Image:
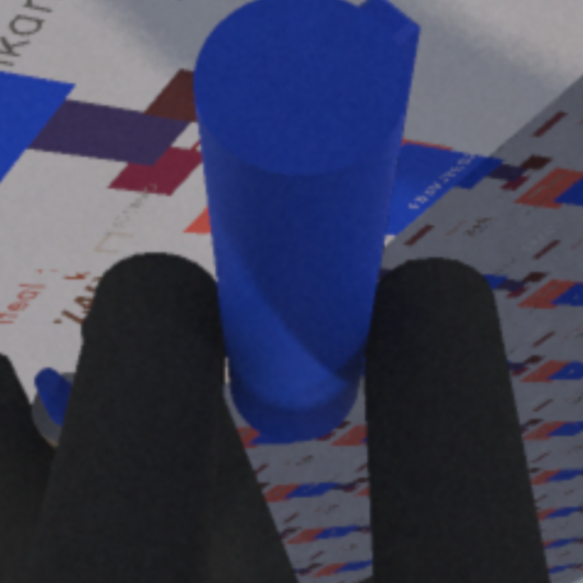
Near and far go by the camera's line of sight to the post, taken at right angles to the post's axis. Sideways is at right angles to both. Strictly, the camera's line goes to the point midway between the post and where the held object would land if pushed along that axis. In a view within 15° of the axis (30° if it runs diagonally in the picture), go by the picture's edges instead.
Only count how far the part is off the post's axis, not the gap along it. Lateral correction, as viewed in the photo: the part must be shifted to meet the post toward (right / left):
Left

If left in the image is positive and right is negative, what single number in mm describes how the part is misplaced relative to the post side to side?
-20 mm

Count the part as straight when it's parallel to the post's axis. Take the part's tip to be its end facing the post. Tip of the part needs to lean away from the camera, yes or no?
Yes

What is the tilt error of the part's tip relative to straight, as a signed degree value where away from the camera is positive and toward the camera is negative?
-2.9°

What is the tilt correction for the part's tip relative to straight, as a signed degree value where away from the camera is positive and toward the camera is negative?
+2.9°

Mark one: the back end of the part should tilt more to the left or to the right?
left
